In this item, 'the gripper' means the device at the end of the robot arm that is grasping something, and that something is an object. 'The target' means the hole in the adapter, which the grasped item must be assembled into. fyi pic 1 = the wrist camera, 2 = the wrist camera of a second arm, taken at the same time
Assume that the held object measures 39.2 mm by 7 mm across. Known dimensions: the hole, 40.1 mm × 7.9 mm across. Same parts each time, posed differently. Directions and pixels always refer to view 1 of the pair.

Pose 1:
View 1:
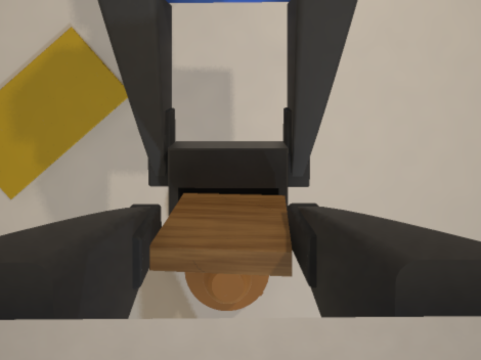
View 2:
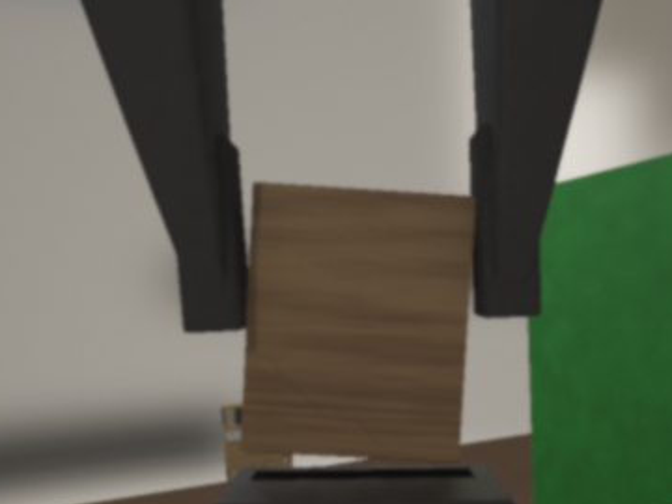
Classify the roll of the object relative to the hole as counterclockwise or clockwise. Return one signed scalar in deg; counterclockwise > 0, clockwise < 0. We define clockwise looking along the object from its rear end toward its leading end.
0
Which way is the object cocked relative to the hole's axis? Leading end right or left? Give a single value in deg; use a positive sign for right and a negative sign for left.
3
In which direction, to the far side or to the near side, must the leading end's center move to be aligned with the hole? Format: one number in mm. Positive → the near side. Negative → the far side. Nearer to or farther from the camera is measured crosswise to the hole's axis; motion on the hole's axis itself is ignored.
1
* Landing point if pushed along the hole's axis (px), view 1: (233, 200)
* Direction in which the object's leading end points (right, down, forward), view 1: [0.10, -0.11, 0.99]

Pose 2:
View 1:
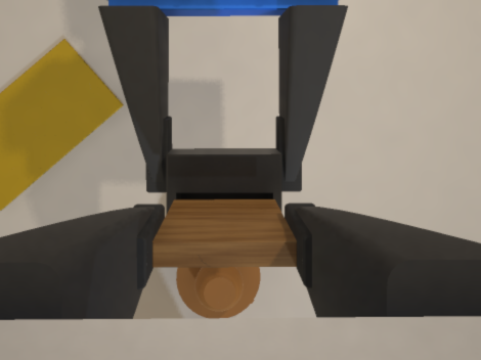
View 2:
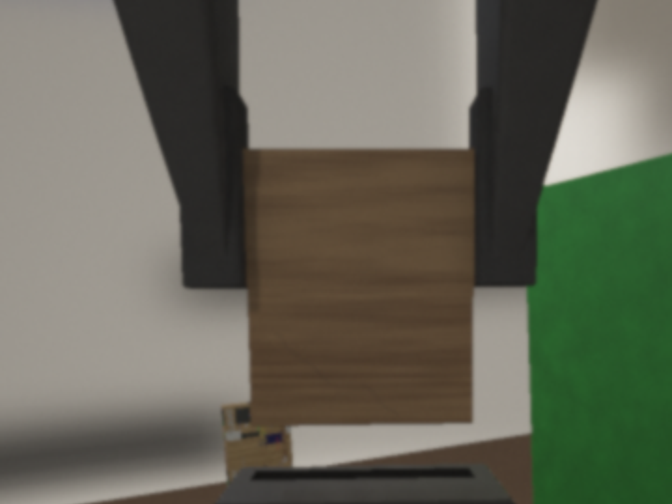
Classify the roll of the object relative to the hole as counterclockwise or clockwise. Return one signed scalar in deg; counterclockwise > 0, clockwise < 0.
0
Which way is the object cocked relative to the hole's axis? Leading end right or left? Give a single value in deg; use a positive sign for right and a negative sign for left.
0
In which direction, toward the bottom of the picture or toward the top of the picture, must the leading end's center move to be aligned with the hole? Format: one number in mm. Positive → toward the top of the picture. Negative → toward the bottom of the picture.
0
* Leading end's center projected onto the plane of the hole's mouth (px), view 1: (224, 202)
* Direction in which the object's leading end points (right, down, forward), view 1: [-0.01, -0.02, 1.00]

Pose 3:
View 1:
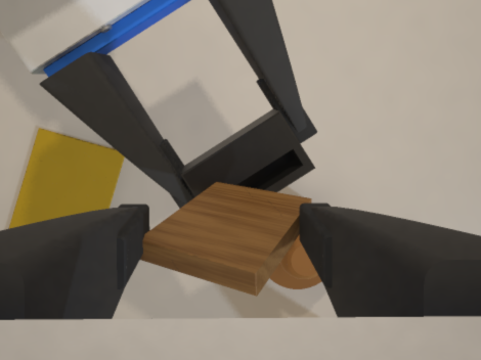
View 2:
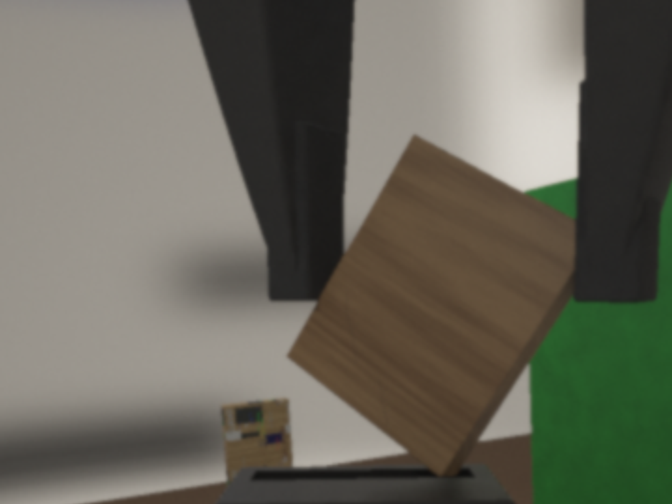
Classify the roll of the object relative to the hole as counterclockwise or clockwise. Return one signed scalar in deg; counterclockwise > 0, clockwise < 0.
-32
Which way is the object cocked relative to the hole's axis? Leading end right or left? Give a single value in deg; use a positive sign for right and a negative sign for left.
30
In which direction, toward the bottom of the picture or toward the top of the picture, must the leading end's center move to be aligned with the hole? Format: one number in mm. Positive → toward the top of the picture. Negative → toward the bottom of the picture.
3
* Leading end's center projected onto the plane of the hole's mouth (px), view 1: (258, 191)
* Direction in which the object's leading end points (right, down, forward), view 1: [0.48, -0.21, 0.85]

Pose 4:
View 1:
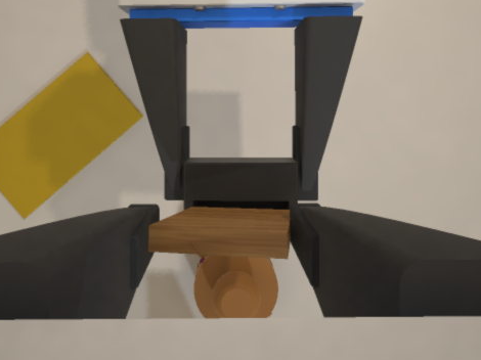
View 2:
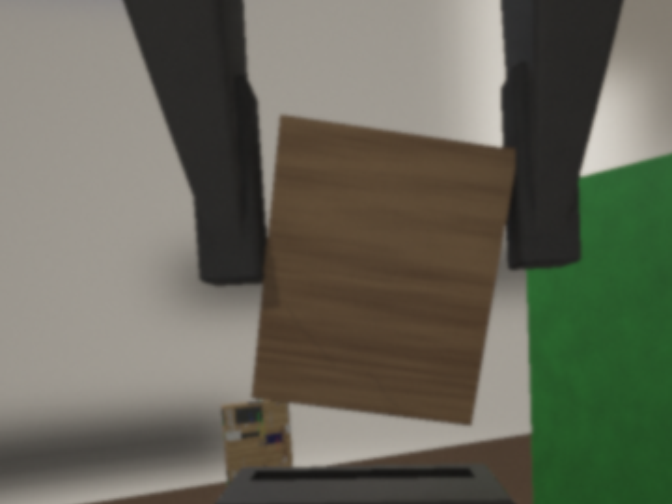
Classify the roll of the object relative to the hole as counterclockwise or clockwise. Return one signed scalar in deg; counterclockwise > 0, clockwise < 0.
0
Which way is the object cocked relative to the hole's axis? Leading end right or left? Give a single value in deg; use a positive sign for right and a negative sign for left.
8
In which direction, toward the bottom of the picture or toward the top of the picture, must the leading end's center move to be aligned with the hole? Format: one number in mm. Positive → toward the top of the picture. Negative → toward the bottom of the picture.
0
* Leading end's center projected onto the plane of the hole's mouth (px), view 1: (240, 210)
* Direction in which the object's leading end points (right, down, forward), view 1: [0.18, 0.12, 0.98]

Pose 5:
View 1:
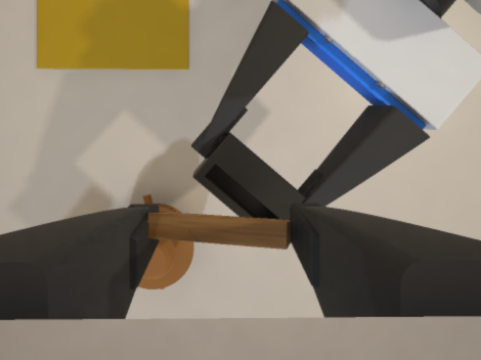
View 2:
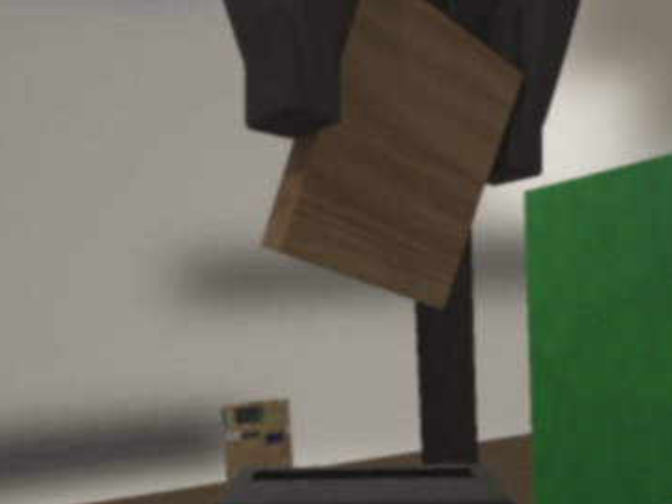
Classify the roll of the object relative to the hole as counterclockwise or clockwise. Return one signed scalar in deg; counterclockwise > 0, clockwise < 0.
38
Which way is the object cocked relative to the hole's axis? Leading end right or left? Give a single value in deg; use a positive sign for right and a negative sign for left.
14
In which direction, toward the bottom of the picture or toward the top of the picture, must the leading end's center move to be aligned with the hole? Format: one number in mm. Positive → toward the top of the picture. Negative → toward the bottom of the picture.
5
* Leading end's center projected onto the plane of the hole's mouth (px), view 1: (234, 207)
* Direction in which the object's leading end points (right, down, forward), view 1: [0.19, 0.25, 0.95]

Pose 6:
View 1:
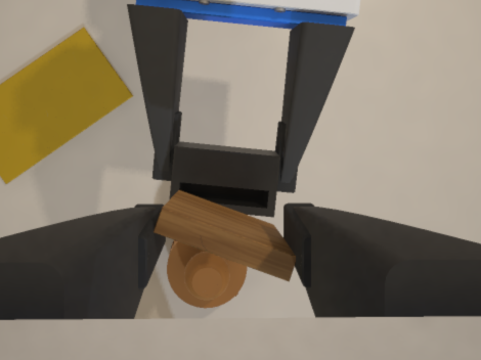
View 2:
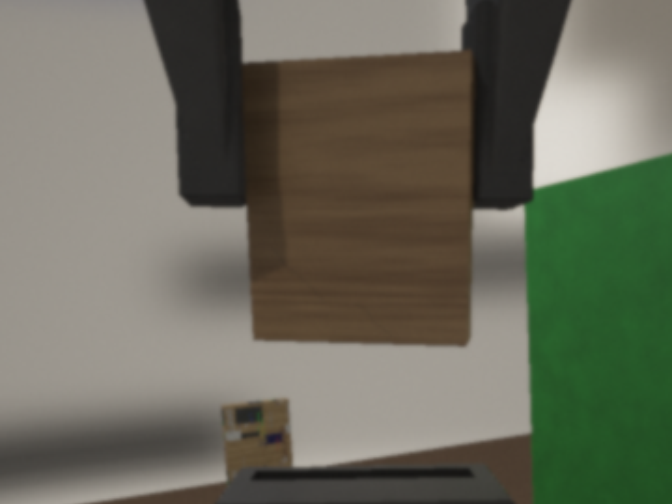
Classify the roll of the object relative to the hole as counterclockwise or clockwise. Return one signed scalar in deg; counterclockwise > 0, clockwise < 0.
-14
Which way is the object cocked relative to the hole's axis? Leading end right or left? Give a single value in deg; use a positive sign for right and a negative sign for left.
-1
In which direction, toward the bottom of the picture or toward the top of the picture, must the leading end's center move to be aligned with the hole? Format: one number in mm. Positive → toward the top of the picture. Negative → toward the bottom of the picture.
2
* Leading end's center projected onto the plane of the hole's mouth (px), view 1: (223, 200)
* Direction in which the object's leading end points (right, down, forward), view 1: [-0.02, 0.10, 0.99]
